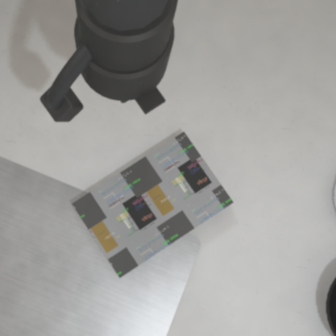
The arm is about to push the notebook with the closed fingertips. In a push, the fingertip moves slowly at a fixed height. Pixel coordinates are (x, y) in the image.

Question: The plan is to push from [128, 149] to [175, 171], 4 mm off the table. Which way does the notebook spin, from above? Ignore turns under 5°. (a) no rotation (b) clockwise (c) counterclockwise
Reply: b
